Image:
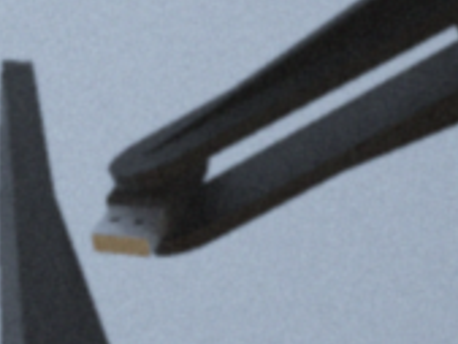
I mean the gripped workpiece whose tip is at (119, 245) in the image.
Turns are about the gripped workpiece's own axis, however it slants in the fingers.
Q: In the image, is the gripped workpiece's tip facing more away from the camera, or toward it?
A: Toward
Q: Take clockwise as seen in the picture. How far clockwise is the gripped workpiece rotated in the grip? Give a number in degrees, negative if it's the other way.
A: 19
